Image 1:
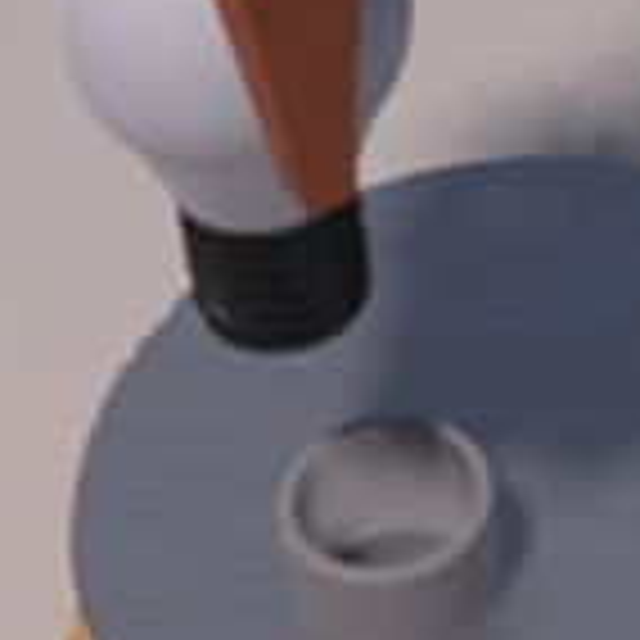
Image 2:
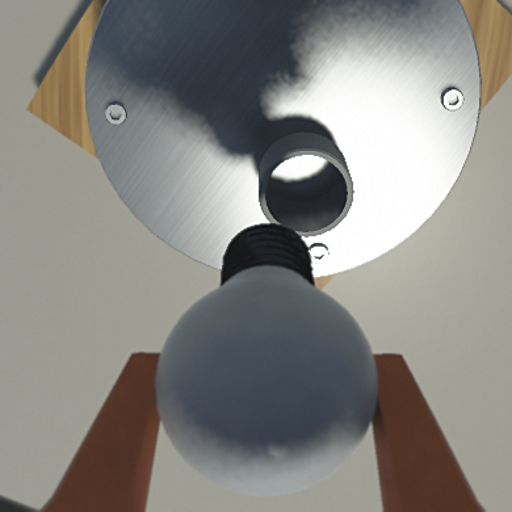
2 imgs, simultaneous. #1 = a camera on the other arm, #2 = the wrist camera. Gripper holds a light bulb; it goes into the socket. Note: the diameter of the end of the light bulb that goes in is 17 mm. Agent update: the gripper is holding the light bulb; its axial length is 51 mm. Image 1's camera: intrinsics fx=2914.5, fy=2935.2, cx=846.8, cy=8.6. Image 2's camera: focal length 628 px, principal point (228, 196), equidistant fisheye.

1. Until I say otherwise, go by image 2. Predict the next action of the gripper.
Move the light bulb 8.8 mm right and 2.9 mm toward the camera. Then guide it straight in.
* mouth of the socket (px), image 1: (385, 494)
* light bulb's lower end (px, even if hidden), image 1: (284, 293)
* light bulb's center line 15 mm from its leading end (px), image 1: (265, 180)
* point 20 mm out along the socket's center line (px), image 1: (365, 356)
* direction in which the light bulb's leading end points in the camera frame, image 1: [-0.01, 0.75, 0.66]
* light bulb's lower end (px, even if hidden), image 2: (267, 261)
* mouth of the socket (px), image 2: (306, 194)
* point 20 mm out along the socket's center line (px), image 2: (312, 235)
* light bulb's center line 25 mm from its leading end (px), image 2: (267, 339)
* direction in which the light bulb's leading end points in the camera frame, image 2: [0.06, -0.39, 0.92]
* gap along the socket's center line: 23.4 mm
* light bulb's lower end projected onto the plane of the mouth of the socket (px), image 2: (267, 209)
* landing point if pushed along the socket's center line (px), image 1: (312, 455)
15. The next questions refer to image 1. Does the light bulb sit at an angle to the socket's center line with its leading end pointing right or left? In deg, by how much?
0 deg
